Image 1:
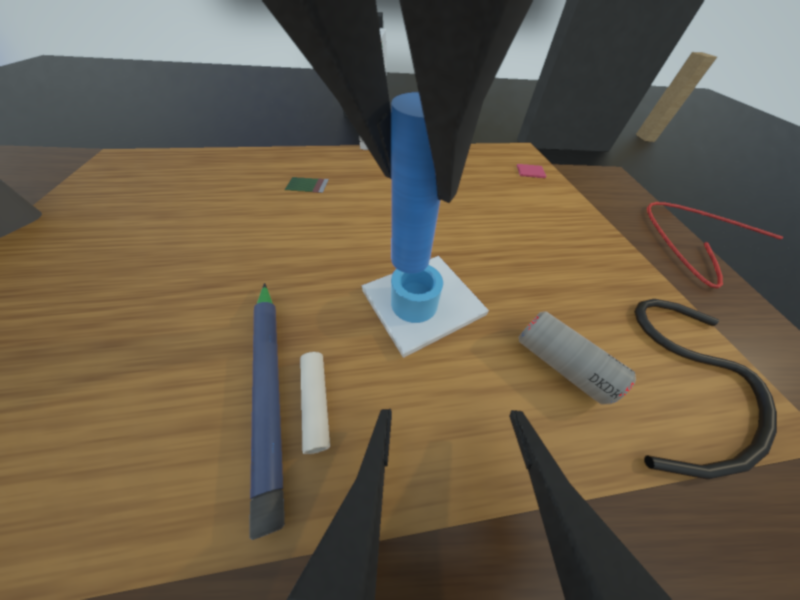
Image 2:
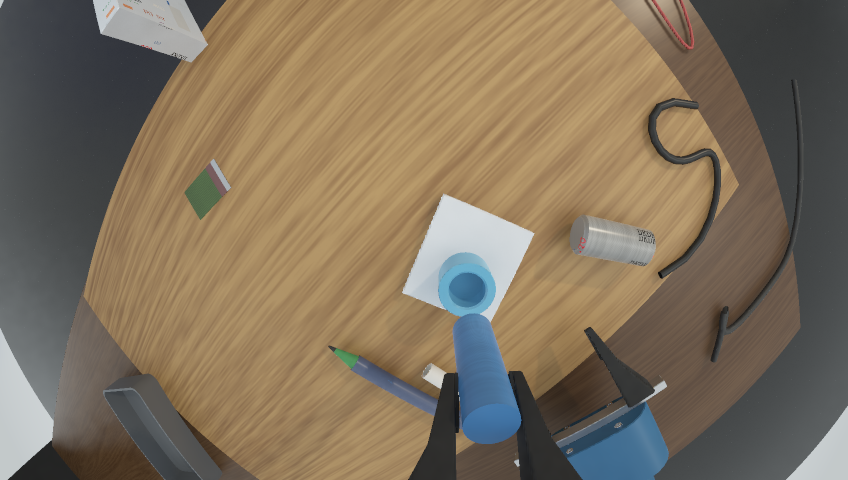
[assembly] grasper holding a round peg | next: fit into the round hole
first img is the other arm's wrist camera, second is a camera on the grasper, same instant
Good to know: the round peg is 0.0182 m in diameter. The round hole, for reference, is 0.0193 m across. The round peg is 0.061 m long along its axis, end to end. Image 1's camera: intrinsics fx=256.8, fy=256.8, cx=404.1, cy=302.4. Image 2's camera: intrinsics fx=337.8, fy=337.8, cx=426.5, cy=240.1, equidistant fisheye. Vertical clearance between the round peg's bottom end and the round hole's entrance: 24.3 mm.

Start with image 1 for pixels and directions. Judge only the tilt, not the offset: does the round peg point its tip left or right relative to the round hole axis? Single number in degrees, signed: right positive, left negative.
-0.3
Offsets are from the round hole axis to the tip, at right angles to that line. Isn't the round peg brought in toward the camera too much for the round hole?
Yes
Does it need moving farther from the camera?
Yes.
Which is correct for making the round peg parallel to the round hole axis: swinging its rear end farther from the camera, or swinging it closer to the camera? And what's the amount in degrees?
2.1° farther
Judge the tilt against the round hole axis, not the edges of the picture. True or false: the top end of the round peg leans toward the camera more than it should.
True
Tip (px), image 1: [410, 259]
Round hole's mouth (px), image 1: [417, 279]
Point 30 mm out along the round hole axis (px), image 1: [422, 237]
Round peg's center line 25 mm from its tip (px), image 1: [414, 214]
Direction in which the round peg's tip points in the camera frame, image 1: [-0.04, 0.57, 0.82]
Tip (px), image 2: [472, 330]
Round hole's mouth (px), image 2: [467, 291]
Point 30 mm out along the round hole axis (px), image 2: [472, 315]
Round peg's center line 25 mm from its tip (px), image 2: [478, 361]
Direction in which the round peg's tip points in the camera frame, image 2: [0.02, -0.24, 0.97]
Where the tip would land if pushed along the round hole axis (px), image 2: [468, 309]
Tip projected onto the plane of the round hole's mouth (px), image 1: [407, 291]
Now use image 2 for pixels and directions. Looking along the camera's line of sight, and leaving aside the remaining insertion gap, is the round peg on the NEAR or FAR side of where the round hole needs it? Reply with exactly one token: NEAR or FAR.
FAR
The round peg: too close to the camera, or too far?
Too far
